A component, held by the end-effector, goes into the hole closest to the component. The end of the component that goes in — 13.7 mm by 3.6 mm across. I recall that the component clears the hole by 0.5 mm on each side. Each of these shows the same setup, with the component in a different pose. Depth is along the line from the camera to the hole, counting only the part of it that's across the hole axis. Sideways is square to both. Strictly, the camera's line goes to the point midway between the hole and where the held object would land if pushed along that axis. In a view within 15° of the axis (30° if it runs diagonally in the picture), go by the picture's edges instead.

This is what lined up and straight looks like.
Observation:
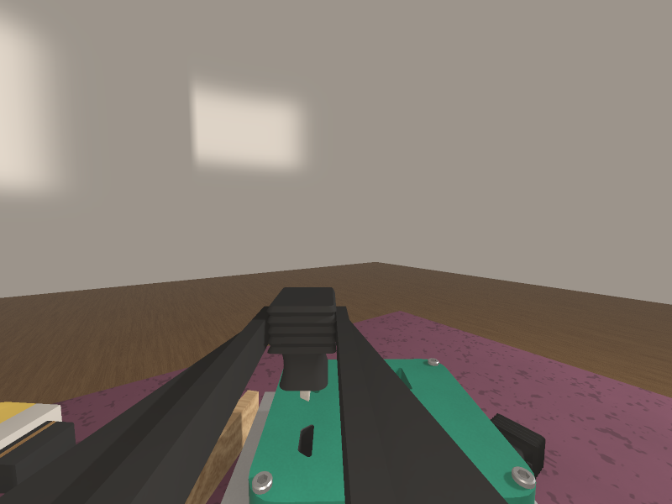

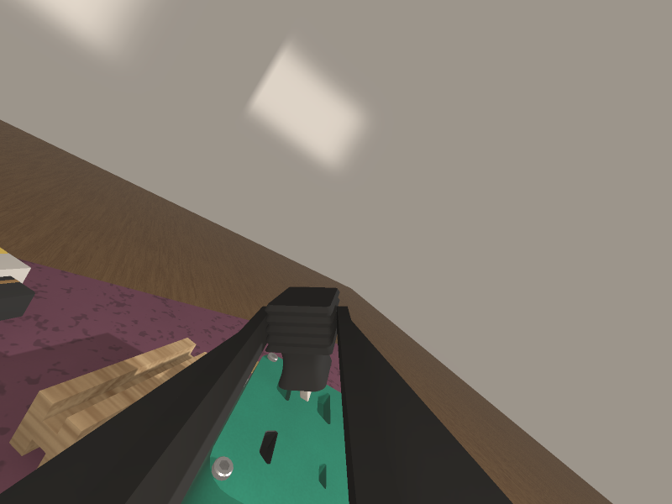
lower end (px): (307, 389)

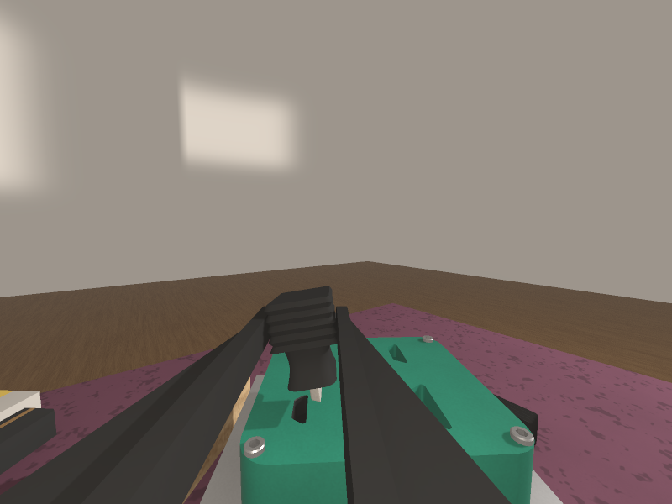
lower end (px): (316, 392)

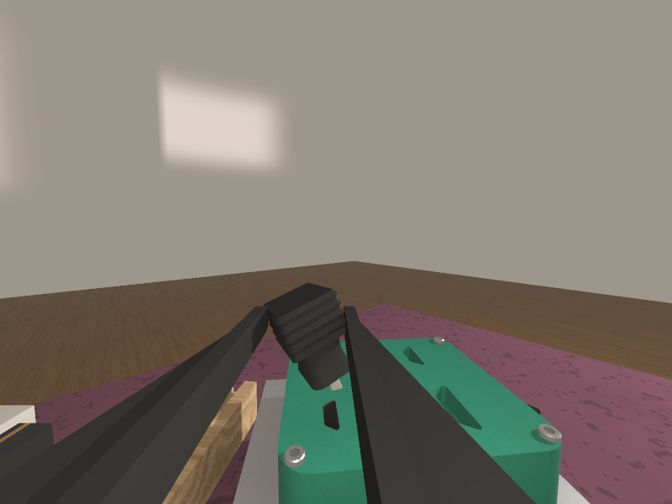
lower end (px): (331, 382)

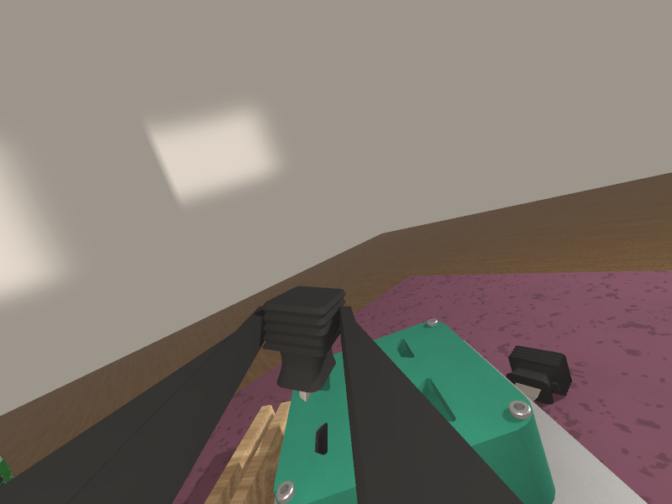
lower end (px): (308, 389)

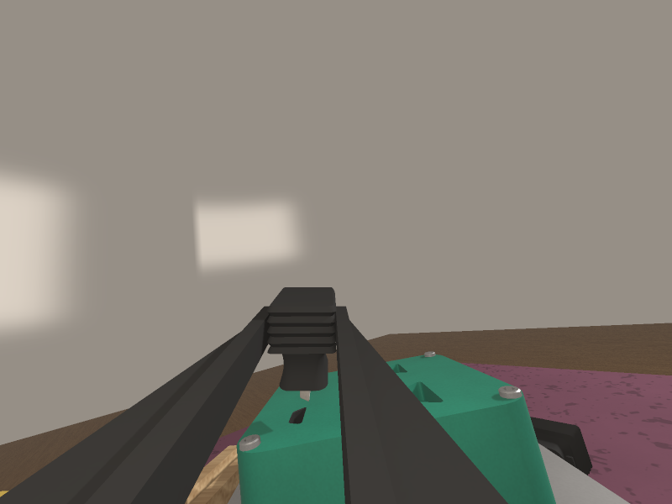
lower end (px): (305, 389)

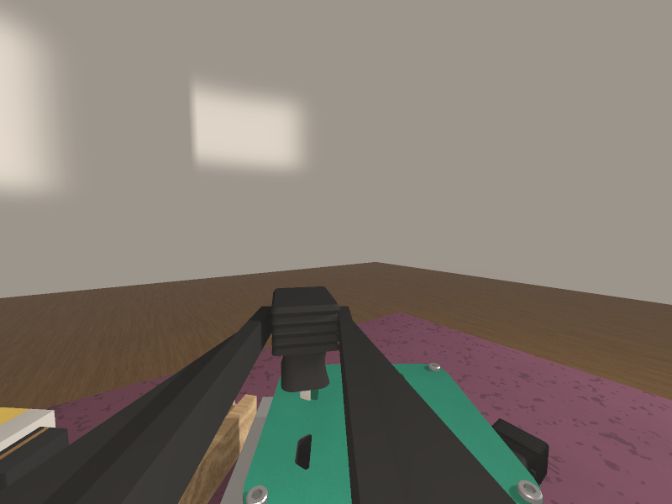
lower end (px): (303, 389)

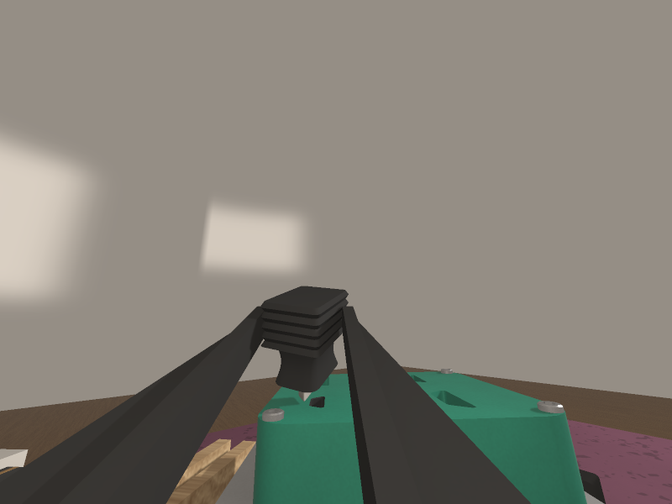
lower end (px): (308, 389)
